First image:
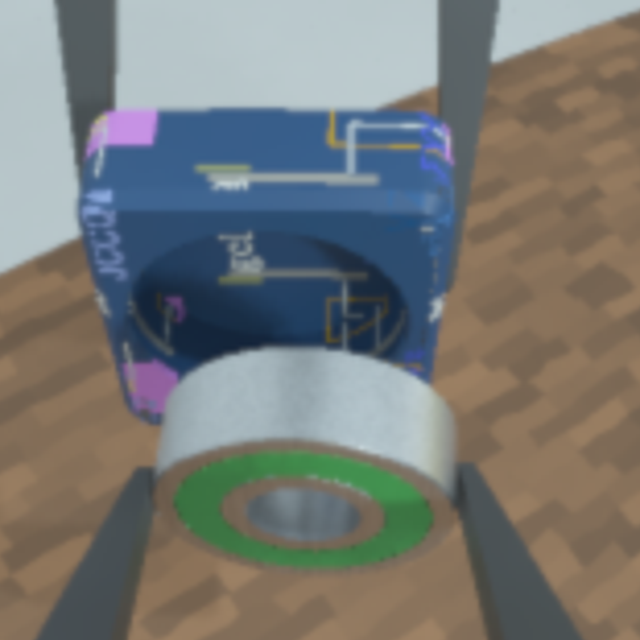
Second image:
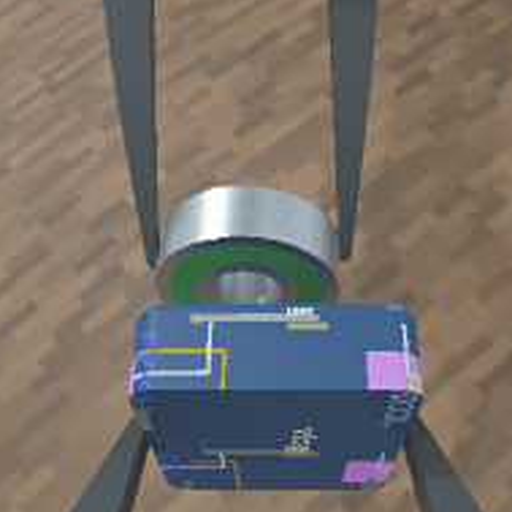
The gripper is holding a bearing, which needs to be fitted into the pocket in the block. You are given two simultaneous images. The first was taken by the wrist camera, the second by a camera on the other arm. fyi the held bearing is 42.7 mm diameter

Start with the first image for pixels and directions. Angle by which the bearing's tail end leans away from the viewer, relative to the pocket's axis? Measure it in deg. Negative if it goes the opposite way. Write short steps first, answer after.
If it were straight, the bearing would be seen about 59° from end-on
It's seen about 60° from end-on
Its tail end leans 60 - 59 = 1° away from the viewer, so its leading end points toward the viewer
Answer: +1
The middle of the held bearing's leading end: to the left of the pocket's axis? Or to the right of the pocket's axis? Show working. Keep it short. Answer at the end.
Leading end at (309, 431), pocket at (266, 325)
Gap along the axis ≈ 19.2 mm
Pushed straight in, it lands at (312, 325)
Its miss has a component of 46.3 px to the right
Scale that way ≈ 6.47 px/mm
Offset = 46.3 / 6.47 = 7.2 mm
Answer: right
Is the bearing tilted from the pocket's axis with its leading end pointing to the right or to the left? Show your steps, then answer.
Leading end at (309, 431)
10 mm back along its center line: (304, 492)
If it were straight, that would be at (307, 492)
The difference has a component of 3.0 px to the left
At about 7.08 px/mm, that's 3.0 / 7.08 = 0.4 mm
Its tail end leans asin(0.4 / 10) = 2° that way, so its leading end points to the right
Answer: right
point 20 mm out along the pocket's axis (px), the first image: (260, 436)
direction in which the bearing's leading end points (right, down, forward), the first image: [0.09, -0.88, 0.47]
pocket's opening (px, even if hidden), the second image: (278, 366)
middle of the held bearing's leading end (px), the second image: (246, 291)
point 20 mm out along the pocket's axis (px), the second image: (278, 288)
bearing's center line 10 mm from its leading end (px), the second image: (249, 255)
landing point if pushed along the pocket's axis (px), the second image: (245, 366)
